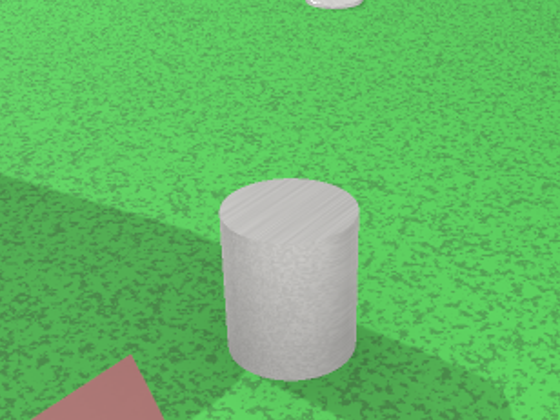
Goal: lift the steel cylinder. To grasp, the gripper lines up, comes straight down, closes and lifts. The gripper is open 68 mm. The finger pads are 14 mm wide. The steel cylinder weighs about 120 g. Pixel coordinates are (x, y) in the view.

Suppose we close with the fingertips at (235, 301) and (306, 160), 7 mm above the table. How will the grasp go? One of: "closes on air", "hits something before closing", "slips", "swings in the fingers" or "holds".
hits something before closing
